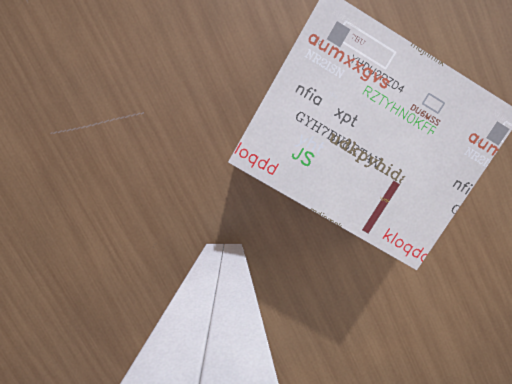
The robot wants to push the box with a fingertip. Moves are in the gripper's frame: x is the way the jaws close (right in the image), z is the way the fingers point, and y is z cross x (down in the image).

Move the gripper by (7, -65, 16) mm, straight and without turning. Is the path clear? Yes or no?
No
